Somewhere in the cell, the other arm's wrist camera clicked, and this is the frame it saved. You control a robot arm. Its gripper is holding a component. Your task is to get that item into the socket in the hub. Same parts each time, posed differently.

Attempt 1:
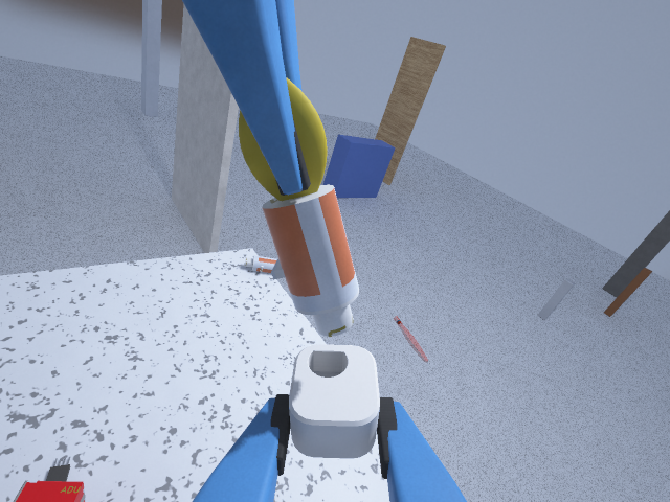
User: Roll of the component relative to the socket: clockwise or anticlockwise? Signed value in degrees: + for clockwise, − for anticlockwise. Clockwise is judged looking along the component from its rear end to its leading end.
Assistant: 0.0
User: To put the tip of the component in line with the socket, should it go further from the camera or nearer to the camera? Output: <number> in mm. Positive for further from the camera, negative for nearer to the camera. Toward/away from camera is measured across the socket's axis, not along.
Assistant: 1
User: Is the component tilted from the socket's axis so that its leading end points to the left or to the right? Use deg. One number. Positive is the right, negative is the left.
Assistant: 14.8
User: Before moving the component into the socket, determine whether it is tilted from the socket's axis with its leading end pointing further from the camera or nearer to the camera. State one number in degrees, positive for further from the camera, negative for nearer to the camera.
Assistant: -10.2
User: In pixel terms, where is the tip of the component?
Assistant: [335, 325]

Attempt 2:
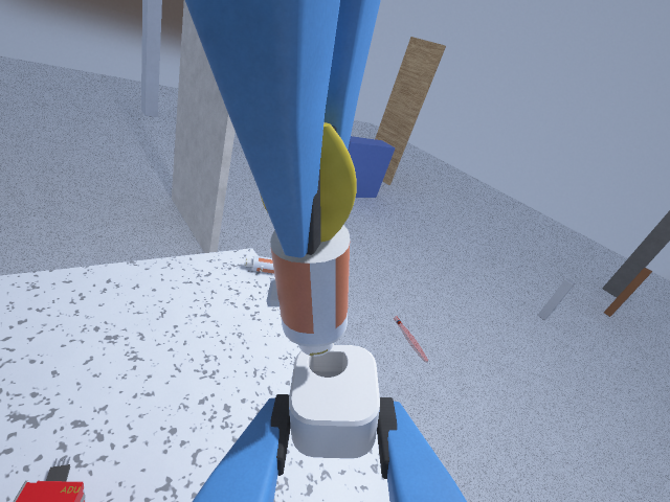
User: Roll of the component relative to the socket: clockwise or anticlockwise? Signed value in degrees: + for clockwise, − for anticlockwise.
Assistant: -0.6
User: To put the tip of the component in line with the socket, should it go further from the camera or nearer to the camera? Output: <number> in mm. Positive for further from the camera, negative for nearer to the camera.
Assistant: 0
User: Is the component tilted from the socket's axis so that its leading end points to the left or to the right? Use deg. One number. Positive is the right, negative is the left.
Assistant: 1.3
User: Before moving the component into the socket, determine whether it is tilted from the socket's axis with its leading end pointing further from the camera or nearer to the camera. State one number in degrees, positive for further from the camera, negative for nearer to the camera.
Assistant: 7.2
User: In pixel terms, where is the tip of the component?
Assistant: [316, 341]

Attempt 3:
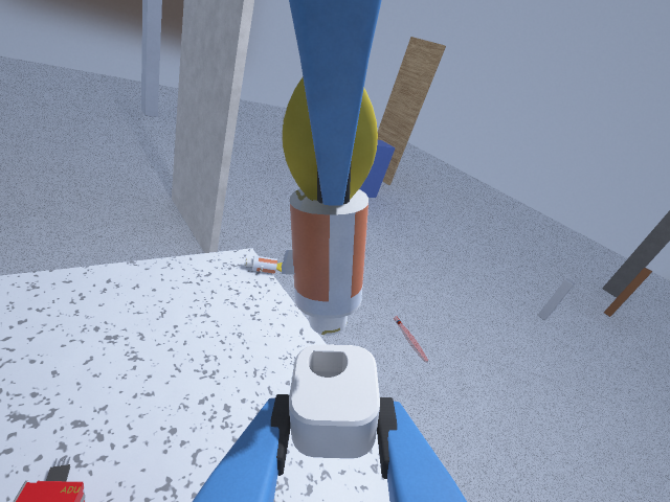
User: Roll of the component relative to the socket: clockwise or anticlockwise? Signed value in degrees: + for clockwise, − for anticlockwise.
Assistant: 0.0
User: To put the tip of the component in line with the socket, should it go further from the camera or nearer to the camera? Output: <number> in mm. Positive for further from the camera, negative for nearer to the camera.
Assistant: 0
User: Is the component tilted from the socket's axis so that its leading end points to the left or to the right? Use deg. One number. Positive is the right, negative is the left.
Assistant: 0.0
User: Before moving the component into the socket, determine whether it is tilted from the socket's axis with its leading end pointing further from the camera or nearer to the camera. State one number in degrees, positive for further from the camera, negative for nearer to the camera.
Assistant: 0.0
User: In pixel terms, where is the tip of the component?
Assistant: [328, 322]

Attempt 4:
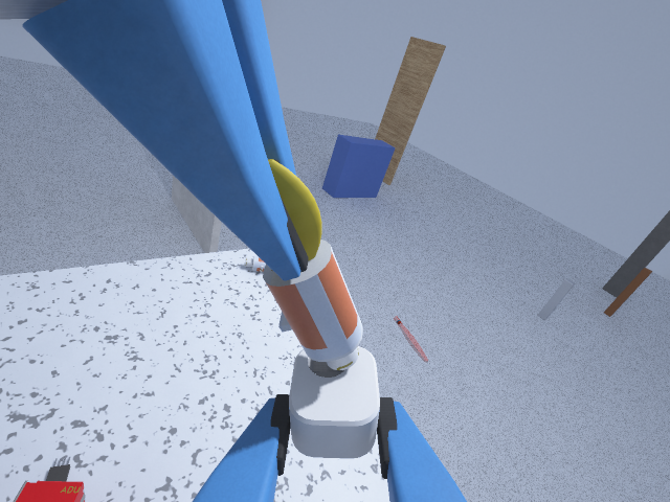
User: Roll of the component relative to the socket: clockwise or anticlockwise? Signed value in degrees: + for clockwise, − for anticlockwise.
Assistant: 0.0
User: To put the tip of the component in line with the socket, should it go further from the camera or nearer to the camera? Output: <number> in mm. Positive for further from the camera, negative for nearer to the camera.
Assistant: 0
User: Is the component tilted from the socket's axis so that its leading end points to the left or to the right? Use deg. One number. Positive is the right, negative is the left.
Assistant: 18.9
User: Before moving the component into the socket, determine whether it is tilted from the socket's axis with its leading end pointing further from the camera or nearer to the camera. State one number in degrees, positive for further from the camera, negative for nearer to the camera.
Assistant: 3.9
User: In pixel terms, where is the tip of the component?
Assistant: [342, 356]

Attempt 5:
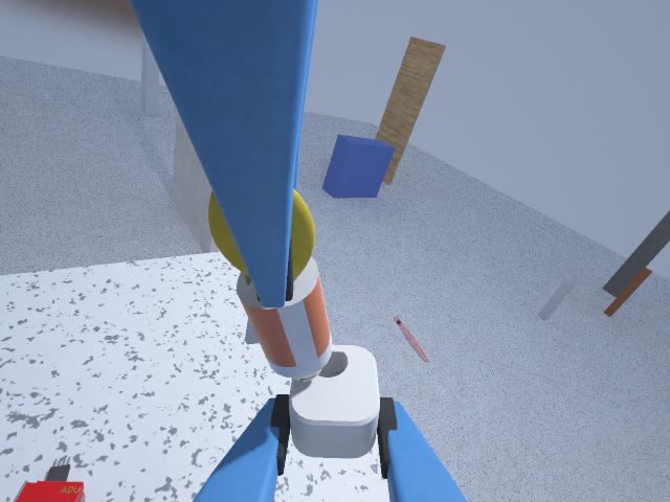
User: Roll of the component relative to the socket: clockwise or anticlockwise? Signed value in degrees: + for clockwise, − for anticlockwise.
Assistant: -3.7
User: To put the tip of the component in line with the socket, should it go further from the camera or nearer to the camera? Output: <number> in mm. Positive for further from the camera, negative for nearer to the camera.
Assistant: 4
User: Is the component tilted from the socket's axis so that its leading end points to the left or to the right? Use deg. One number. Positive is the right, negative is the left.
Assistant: 7.5
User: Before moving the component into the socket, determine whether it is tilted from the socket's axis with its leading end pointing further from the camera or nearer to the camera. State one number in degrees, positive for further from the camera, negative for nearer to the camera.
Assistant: 11.0
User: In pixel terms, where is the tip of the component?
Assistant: [305, 365]

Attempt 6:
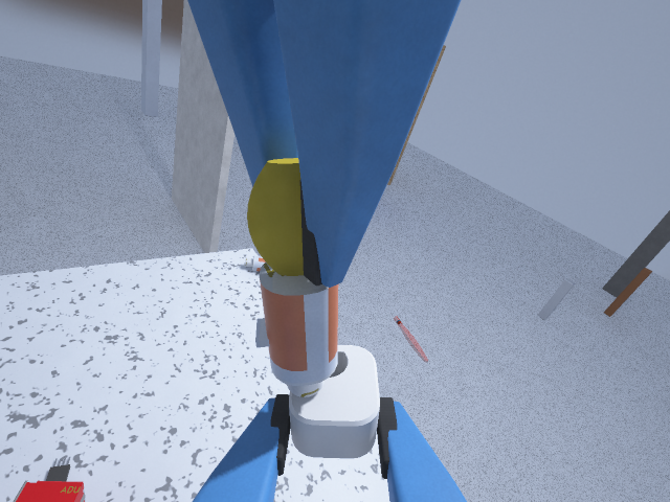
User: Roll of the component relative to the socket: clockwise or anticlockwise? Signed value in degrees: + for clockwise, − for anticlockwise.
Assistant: -9.4
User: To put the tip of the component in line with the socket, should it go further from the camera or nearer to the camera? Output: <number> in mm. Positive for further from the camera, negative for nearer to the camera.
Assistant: 10
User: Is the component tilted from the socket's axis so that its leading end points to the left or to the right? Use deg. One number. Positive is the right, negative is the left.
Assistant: 0.6
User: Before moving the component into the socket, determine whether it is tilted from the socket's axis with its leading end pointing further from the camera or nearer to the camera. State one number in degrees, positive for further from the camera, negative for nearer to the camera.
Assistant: -0.3
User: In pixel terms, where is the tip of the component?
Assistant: [305, 381]

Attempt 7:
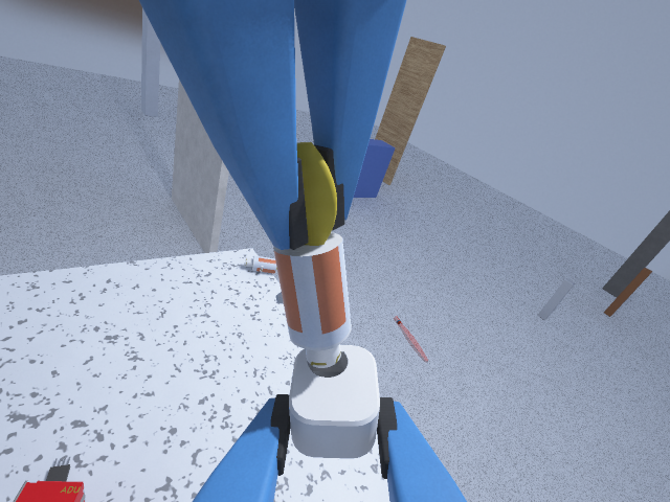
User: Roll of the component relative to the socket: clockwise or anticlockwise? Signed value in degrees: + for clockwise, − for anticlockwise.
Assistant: 27.6
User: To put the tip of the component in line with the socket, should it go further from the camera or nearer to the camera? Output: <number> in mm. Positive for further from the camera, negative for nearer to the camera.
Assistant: -1
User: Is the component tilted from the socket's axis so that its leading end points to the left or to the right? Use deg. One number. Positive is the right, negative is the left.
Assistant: 6.5
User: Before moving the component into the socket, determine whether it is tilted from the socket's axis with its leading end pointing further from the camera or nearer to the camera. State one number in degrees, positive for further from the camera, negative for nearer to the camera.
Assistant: -8.6
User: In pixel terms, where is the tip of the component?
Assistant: [324, 356]

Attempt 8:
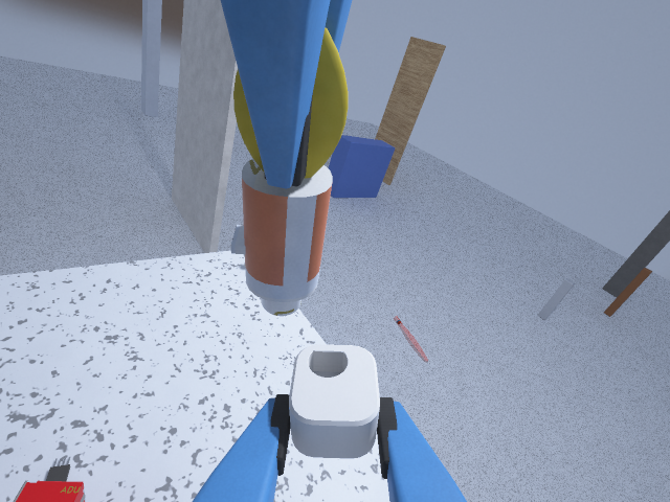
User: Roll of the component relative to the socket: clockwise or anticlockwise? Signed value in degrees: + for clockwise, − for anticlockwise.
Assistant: -4.8
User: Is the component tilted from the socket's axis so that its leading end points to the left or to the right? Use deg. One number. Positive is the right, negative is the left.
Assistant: -5.8
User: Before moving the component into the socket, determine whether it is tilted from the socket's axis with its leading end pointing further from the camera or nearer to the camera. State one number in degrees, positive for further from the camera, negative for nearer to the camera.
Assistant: 8.9
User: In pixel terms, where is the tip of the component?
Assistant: [281, 301]
